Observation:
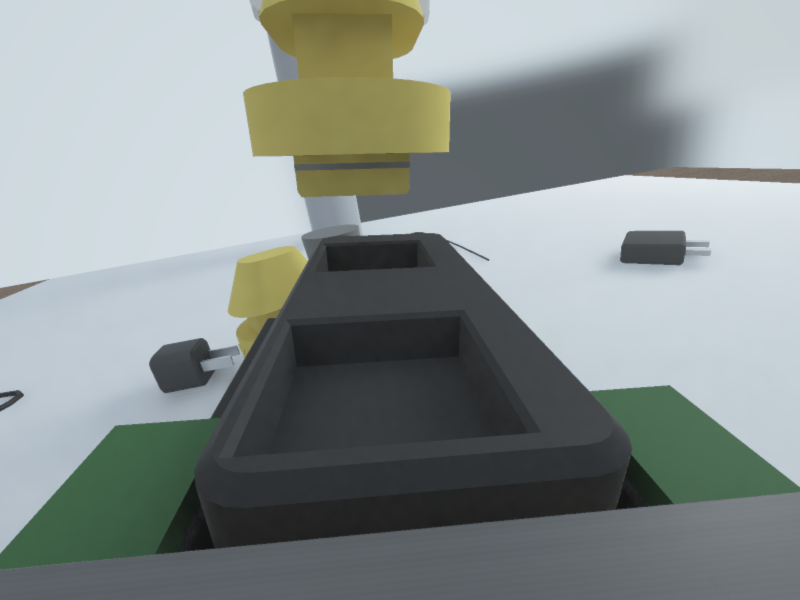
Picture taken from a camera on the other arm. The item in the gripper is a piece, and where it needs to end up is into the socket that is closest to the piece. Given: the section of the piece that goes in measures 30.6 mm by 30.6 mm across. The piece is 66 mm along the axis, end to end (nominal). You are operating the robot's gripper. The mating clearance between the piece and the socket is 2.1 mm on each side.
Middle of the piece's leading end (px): (355, 190)
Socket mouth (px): (372, 253)
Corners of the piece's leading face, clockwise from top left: (301, 197), (314, 188), (397, 185), (406, 193)
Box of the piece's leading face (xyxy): [301, 185, 406, 197]
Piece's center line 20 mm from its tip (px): (351, 120)
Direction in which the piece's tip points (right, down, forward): [0.02, 0.93, 0.37]
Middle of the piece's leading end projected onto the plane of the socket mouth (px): (359, 254)

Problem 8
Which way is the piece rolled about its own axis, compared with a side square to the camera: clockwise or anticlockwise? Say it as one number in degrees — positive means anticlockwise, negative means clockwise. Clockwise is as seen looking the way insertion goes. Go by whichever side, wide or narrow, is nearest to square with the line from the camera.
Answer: -1

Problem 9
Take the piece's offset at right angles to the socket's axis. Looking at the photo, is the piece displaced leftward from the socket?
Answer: Yes

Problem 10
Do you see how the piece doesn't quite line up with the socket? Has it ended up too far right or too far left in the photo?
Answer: It's ended up too far left.
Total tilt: 0°
